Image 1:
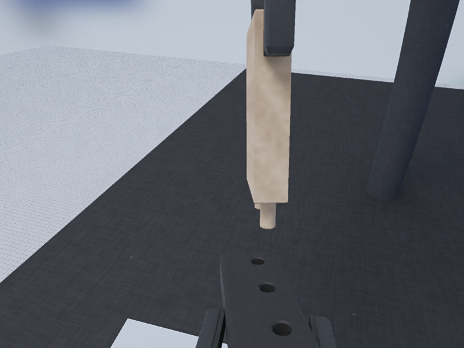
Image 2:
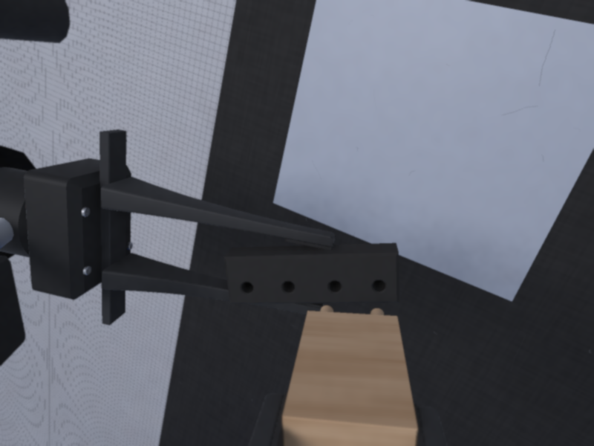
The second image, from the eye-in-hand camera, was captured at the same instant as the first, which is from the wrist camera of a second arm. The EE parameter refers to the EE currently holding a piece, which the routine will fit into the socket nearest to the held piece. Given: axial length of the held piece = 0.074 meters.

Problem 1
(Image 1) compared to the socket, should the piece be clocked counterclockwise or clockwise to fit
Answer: counterclockwise
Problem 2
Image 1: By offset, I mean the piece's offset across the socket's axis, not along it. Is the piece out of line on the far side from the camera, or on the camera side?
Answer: On the camera side, 2 mm.
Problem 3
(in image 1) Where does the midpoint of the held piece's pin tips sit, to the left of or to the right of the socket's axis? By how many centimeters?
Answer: 0.1 cm right
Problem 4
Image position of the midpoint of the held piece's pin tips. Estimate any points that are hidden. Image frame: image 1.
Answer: [264, 216]
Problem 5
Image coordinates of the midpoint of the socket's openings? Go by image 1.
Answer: [262, 272]
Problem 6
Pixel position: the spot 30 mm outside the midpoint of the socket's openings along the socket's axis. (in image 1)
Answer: [262, 207]
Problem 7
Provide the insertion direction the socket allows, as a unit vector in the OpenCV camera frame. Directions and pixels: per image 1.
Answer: [0.01, 0.98, 0.22]
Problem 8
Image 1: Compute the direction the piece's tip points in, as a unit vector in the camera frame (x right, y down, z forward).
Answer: [0.01, 0.98, 0.22]
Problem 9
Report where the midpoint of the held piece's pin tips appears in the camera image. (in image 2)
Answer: [351, 312]
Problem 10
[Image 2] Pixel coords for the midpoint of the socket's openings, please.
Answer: [356, 286]
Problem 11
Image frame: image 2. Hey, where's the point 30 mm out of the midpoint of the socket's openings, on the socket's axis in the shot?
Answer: [356, 315]
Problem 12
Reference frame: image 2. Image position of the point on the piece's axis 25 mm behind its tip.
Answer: [350, 343]
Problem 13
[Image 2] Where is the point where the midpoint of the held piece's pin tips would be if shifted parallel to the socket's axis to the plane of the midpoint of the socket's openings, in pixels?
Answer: [352, 286]
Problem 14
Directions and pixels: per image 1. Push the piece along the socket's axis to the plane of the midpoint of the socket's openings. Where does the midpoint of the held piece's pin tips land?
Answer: [263, 275]
